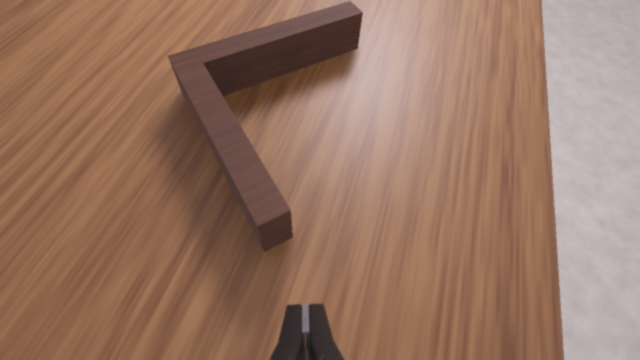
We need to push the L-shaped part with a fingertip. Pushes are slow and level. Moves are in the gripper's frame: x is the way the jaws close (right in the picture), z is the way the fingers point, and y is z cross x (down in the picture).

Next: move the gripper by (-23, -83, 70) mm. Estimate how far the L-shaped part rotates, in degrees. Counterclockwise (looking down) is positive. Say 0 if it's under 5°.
0
